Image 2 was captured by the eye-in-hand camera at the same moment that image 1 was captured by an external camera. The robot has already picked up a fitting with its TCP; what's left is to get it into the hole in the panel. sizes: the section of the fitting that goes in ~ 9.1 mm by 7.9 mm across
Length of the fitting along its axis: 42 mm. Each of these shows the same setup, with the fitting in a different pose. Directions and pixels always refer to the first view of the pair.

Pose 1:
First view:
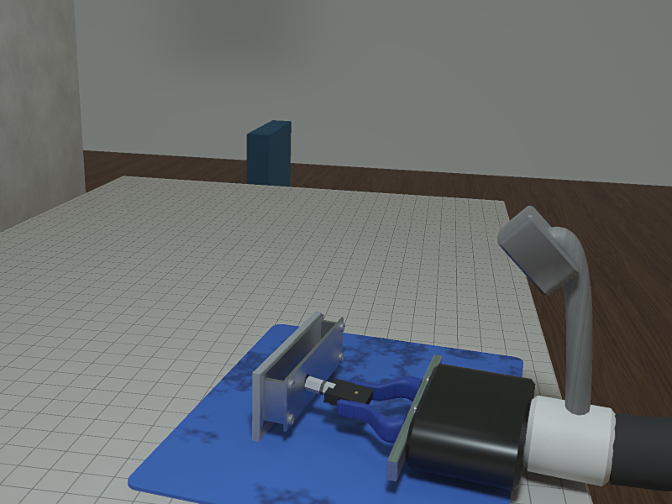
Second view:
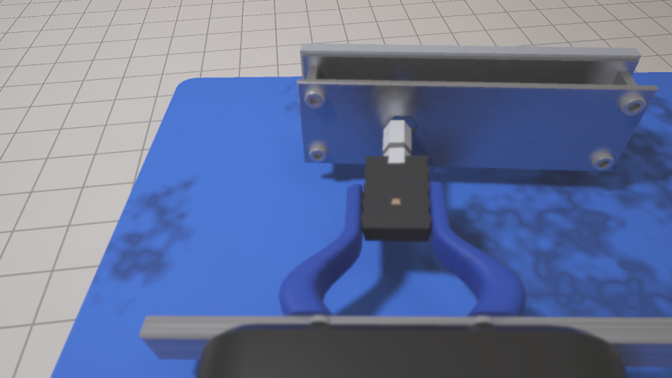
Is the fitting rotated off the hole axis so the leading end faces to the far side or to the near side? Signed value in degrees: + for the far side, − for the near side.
-1

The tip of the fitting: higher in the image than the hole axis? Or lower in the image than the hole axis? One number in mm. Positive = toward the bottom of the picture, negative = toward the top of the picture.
+0.6

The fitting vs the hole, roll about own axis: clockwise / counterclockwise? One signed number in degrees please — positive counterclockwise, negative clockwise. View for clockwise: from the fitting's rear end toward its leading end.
+5

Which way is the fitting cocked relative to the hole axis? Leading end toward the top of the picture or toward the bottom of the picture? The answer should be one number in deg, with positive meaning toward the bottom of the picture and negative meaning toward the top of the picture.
-6

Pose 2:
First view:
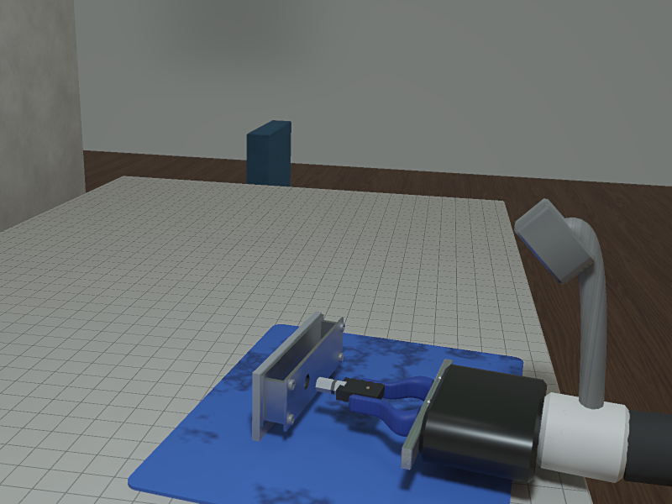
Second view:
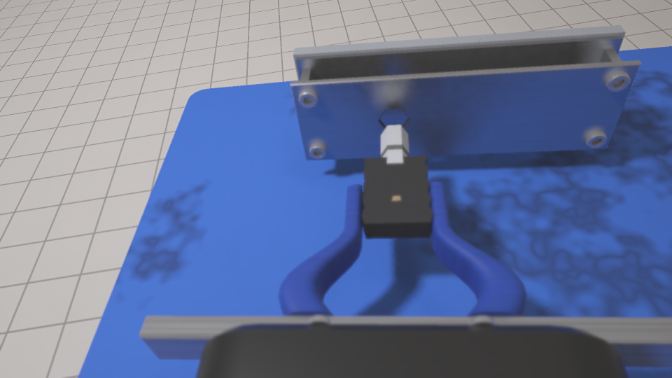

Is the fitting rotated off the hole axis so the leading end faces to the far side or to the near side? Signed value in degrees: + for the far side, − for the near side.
0

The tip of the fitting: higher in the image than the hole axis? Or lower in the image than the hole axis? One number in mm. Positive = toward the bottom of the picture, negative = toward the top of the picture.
0.0

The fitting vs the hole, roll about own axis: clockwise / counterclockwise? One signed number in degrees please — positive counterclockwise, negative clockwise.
0

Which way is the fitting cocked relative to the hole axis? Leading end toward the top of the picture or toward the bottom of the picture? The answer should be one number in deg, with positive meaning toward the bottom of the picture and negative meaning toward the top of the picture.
0

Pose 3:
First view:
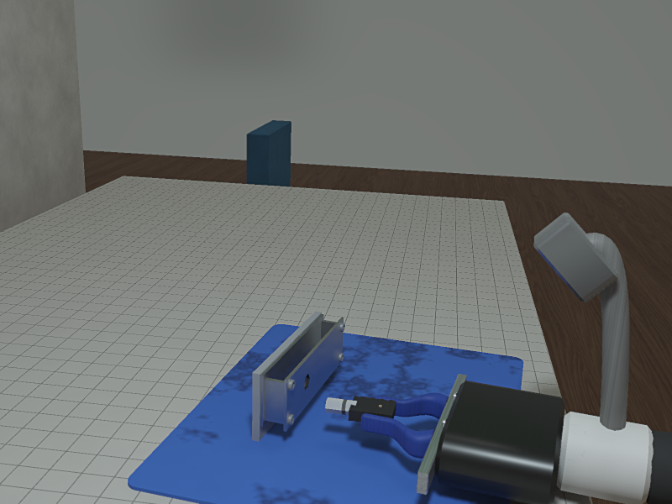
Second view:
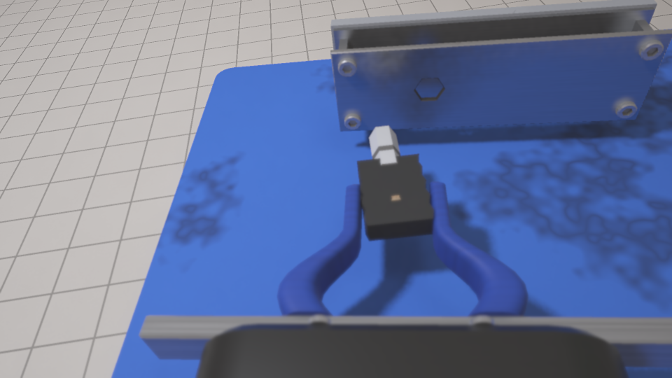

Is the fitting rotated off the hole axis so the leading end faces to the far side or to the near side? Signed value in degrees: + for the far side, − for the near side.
-6

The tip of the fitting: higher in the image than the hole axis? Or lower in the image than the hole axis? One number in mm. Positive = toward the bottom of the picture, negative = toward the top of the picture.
+11.7

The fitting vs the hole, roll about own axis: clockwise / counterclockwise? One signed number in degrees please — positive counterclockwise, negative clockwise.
0

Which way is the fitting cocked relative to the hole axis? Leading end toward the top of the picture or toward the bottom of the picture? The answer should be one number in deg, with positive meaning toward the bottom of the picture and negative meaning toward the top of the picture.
+4
